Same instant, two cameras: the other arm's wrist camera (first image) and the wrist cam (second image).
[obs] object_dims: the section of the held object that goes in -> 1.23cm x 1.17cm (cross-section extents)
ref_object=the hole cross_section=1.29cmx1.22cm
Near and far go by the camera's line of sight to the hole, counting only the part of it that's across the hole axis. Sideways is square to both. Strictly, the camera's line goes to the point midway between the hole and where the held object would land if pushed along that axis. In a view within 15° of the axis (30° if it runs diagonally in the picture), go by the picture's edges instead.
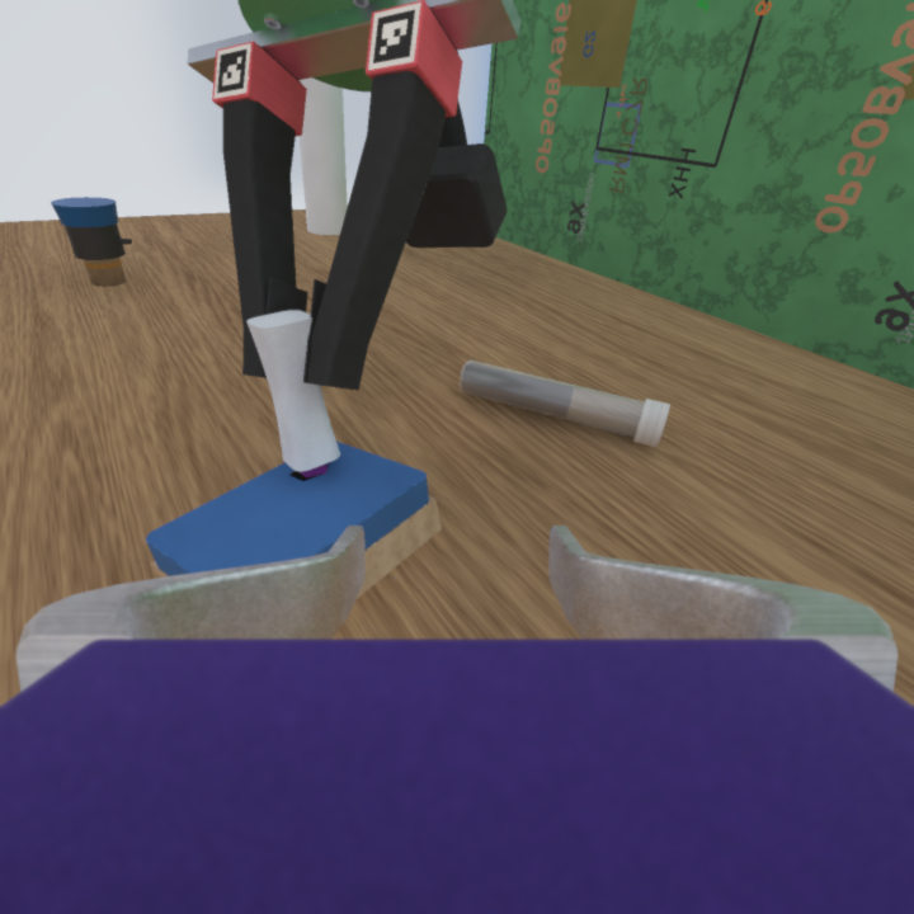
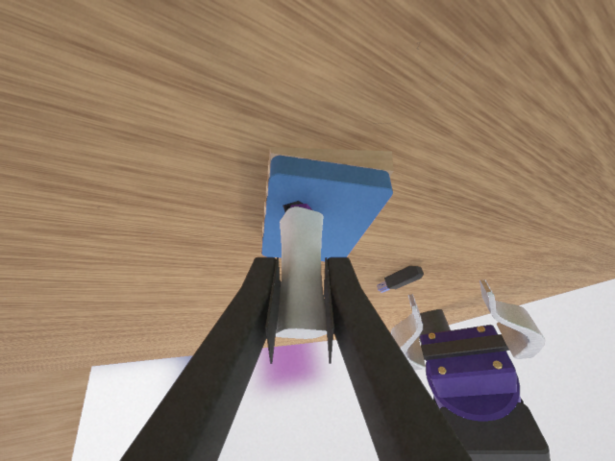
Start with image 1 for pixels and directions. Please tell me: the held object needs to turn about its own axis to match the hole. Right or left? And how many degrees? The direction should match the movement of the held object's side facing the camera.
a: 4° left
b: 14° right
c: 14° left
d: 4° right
b
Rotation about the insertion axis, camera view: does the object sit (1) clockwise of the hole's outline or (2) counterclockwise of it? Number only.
1
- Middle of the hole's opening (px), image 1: x=308, y=471
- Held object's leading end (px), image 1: x=314, y=469
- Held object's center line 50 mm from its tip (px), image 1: x=283, y=336
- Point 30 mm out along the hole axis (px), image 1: x=290, y=396
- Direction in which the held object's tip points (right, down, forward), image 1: [0.06, 0.87, 0.49]
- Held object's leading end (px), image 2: x=301, y=210
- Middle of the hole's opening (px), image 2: x=296, y=209
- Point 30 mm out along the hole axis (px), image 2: x=294, y=267
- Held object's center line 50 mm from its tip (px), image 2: x=301, y=318
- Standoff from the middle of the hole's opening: 1 mm
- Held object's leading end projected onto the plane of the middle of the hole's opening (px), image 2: x=301, y=208
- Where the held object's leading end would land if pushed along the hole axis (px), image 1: x=315, y=471
